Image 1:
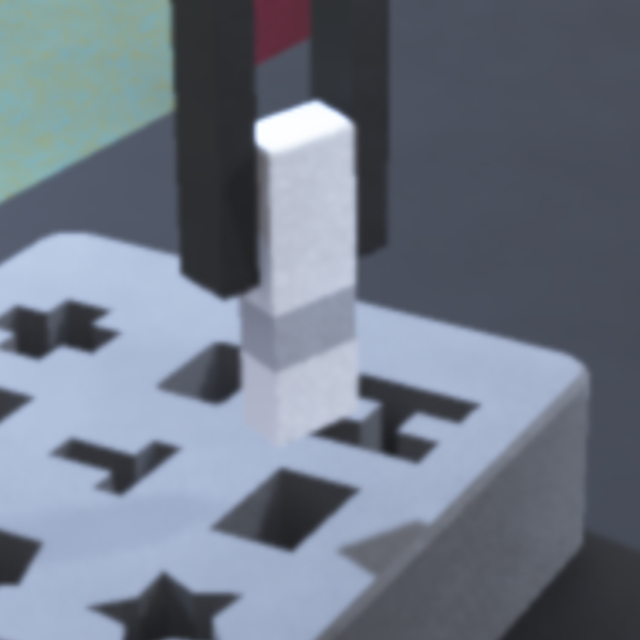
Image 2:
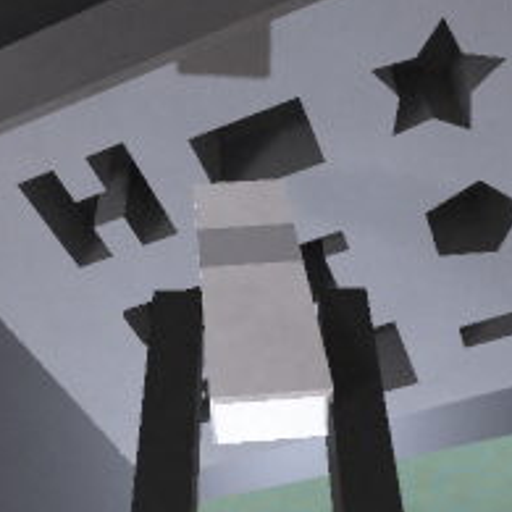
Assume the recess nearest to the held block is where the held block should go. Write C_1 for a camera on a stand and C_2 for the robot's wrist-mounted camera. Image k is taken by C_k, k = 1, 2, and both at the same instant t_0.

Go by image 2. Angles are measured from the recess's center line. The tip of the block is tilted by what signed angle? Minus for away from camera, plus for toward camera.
-5°
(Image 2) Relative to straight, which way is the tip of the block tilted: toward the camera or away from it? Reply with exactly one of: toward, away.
away
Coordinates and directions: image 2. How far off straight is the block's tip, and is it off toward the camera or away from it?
5°, away from the camera
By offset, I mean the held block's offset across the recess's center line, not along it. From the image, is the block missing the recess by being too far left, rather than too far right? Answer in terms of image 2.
Yes
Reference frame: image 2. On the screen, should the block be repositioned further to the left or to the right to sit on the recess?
It should be repositioned further to the right.
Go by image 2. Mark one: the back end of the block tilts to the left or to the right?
right
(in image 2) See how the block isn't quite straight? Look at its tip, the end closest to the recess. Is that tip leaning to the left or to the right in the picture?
Left
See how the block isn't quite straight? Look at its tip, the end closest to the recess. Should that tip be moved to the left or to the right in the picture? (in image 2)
Right
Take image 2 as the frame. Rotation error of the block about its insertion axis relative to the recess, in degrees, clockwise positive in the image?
+22
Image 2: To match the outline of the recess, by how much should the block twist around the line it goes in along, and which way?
Anticlockwise, 22°.
